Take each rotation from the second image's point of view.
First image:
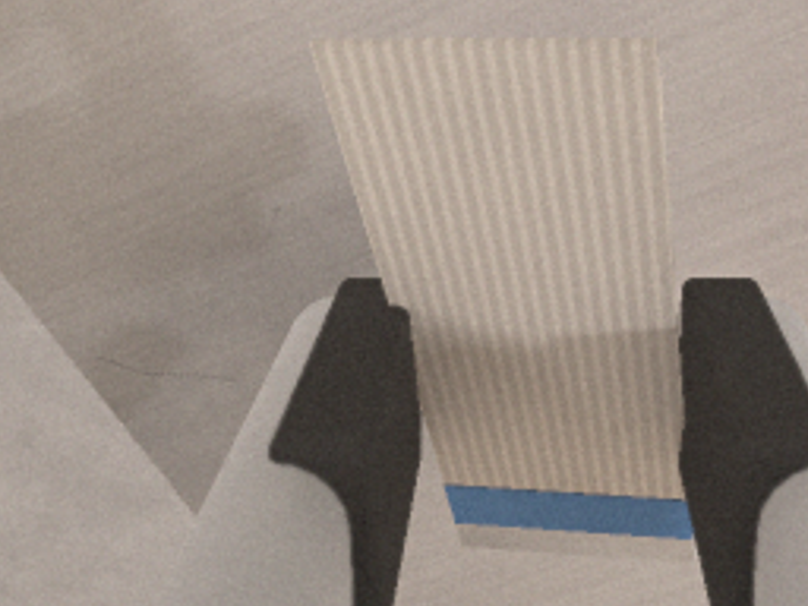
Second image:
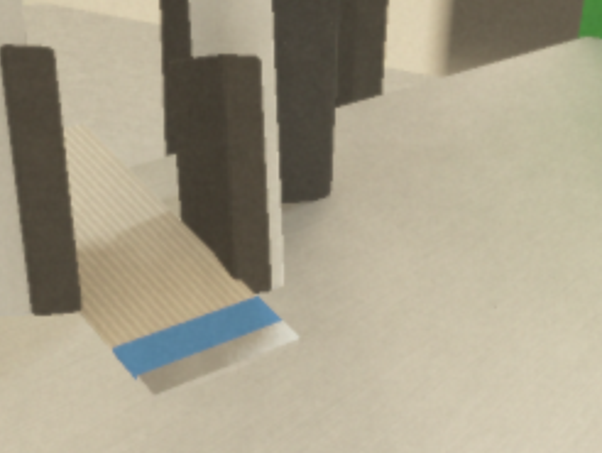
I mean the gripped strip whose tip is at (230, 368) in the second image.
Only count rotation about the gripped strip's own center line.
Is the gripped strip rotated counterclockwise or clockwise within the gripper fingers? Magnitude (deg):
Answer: 9 degrees counterclockwise
